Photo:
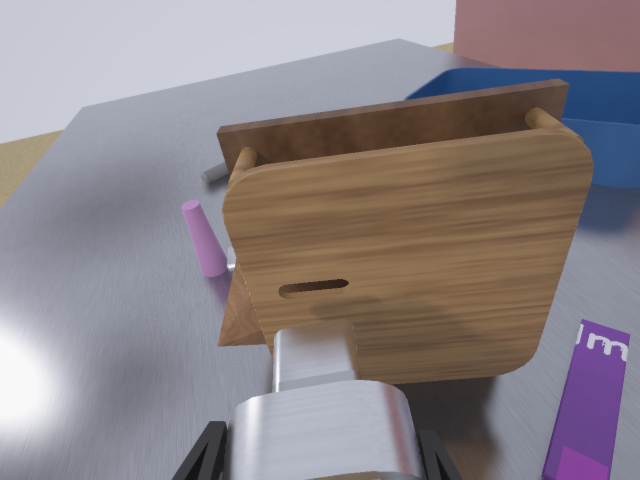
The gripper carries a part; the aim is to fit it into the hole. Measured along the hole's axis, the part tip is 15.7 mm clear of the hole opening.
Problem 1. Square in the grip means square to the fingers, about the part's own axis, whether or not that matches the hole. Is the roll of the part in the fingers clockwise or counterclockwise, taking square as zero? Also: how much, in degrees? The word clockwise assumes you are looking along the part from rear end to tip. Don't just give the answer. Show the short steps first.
Across its tip, its midline runs from (277,336) to (350,323)
Square in the fingers, that would run from (275,331) to (351,328)
So it's rolled about 13° counterclockwise
Final answer: counterclockwise, 13°
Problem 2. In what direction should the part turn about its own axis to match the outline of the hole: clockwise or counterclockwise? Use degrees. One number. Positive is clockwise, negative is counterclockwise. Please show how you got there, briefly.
Across its tip, its midline runs from (277,336) to (350,323)
Matched to the hole, that would run from (276,334) to (351,324)
So it's rolled about 5° counterclockwise
Final answer: 5
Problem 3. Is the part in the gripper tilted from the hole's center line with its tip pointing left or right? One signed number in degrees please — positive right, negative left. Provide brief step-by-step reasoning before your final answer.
Tip at (313,329)
30 mm back along its center line: (320,448)
If it were straight, that would be at (311,443)
The difference has a component of 9.5 px right
At about 4.76 px/mm, that's 9.5 / 4.76 = 2.0 mm
Its rear end leans asin(2.0 / 30) = 4° that way, so its tip points left
Final answer: -4
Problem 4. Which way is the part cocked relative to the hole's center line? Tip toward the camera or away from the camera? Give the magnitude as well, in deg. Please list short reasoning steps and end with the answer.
If it were straight, the part would be seen about 50° from end-on
It's seen about 55° from end-on
Its rear end leans 55 - 50 = 5° away from the camera, so its tip points toward the camera
Final answer: toward, 5°
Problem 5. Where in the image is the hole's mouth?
(314,289)
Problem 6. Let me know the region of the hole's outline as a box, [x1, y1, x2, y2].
[278, 279, 350, 299]
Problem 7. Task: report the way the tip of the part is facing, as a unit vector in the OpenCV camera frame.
[-0.06, -0.66, 0.75]
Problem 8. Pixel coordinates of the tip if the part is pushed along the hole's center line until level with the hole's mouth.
(314,289)
